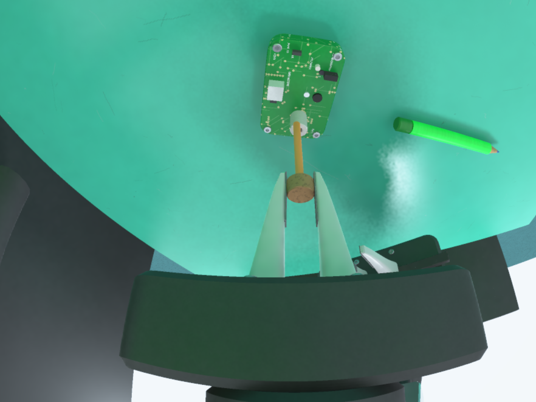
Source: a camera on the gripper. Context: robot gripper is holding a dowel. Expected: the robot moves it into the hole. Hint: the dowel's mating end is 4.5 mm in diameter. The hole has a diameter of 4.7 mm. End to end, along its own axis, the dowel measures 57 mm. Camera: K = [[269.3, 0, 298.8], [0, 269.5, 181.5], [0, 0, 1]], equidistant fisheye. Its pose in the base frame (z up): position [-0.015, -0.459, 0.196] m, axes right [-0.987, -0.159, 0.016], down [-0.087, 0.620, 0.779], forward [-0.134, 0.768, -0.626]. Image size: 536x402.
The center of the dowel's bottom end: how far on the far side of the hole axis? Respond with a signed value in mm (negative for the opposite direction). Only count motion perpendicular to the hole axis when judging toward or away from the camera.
-6
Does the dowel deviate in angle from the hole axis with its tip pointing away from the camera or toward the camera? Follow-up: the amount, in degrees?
Away, 1 degree
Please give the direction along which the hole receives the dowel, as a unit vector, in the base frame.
[0.00, 0.00, -1.00]
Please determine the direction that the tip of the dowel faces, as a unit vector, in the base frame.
[0.02, 0.03, -1.00]
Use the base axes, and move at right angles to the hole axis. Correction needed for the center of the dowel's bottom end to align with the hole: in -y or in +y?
+y
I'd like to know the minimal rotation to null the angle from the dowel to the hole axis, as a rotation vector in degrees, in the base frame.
[-1, 1, 0]
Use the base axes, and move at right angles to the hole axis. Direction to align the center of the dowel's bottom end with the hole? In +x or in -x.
-x
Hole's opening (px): [298, 130]
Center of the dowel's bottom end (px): [296, 124]
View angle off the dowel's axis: 38 degrees
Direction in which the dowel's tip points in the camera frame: [-0.04, -0.77, 0.64]
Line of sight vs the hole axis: 40 degrees
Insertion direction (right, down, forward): [-0.02, -0.78, 0.63]
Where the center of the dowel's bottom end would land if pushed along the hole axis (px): [296, 123]
